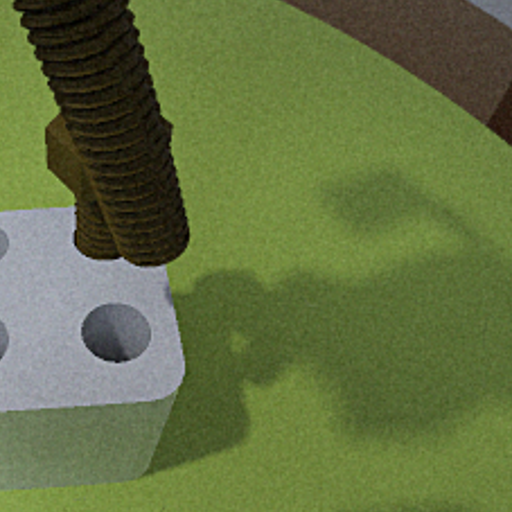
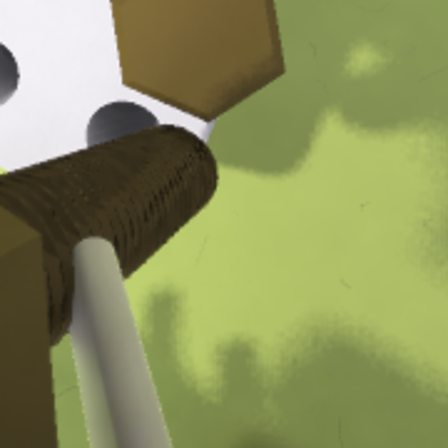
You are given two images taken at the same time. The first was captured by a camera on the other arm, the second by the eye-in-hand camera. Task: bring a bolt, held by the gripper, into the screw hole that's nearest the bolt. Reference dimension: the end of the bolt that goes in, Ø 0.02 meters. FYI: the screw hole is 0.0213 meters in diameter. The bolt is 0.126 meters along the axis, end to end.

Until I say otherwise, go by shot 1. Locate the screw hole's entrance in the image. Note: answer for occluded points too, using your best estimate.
[116, 331]
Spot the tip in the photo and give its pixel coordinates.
[154, 240]
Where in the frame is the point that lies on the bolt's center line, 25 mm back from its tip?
[131, 170]
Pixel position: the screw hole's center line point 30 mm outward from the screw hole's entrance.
[123, 270]
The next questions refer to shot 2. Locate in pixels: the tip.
[173, 168]
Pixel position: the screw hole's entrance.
[124, 139]
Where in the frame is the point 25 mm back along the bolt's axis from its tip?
[143, 185]
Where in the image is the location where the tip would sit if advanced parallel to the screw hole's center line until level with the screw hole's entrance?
[166, 130]
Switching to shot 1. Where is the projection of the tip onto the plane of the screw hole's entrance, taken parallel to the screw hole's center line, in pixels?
[142, 310]
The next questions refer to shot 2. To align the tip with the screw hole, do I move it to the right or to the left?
Left
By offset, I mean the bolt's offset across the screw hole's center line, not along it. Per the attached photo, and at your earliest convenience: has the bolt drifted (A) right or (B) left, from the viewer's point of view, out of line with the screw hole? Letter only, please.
A
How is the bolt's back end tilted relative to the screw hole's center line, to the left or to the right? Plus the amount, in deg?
15° left
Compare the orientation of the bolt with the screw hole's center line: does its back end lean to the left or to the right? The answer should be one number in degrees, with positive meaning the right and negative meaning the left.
-15
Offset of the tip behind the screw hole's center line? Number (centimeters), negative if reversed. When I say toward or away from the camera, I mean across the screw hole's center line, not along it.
-0.27
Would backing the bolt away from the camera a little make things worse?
No
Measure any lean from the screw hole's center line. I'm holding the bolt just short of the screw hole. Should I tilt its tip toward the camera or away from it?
Toward the camera.
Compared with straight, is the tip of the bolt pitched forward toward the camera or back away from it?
The tip is pitched back away from the camera.
